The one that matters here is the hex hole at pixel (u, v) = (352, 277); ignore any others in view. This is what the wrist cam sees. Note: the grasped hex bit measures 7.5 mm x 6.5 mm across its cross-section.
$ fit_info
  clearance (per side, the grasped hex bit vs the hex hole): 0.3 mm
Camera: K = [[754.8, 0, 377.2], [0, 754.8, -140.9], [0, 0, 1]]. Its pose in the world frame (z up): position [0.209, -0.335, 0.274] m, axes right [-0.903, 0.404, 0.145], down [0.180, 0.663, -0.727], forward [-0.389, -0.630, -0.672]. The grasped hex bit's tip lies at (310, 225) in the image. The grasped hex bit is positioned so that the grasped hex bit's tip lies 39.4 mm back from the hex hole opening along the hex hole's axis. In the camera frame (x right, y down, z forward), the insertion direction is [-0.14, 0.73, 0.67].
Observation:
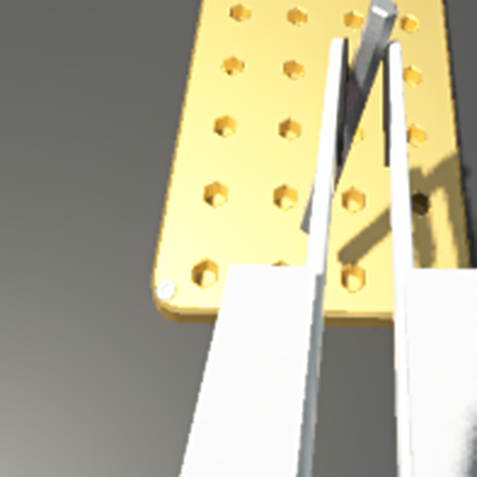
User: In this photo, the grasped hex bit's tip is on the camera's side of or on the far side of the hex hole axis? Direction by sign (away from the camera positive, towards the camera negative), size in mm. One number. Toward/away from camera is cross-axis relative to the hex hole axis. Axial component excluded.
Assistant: -4.3

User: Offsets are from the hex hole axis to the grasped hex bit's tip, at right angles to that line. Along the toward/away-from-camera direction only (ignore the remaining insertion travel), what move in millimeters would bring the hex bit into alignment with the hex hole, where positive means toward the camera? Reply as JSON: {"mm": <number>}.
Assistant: {"mm": -4.3}

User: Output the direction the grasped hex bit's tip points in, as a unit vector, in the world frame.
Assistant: [0.24, 0.21, -0.95]

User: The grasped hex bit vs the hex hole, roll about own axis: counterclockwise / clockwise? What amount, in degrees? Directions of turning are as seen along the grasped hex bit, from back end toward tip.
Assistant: 1° clockwise

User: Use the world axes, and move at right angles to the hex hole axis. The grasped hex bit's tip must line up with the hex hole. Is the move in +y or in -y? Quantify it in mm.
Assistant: 6.9 mm +y

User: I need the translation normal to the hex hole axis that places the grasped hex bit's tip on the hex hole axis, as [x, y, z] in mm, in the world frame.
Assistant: [-15.7, 6.9, 0.0]

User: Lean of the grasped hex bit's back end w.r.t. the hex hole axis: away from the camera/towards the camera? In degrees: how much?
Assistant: 18° away

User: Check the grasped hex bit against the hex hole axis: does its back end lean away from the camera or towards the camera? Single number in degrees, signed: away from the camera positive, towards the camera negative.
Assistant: +18

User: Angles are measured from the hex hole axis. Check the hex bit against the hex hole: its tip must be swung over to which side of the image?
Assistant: Right

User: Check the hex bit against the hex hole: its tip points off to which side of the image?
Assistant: Left

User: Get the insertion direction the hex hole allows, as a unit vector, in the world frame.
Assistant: [0.00, 0.00, -1.00]

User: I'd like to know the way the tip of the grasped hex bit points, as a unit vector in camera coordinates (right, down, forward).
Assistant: [-0.27, 0.87, 0.41]

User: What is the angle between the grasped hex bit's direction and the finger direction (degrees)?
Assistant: 81

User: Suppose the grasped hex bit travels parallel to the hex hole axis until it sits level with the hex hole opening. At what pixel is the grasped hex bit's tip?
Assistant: (299, 275)

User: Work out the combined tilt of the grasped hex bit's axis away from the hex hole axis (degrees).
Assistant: 19
